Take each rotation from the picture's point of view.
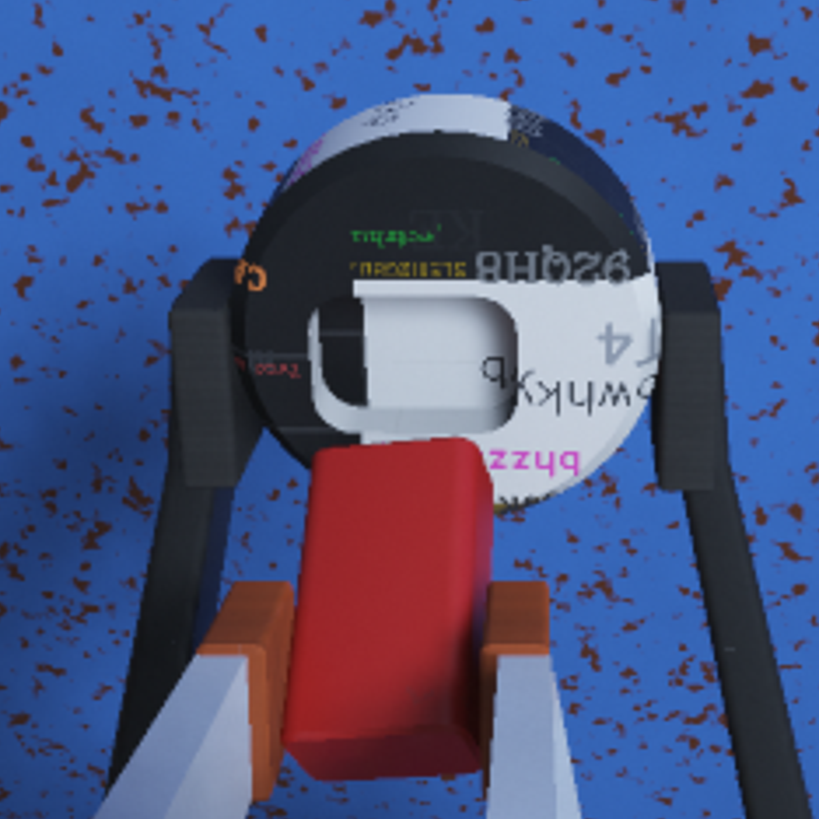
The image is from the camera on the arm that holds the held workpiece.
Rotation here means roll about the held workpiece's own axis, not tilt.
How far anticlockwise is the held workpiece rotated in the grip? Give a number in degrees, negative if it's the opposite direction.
+10
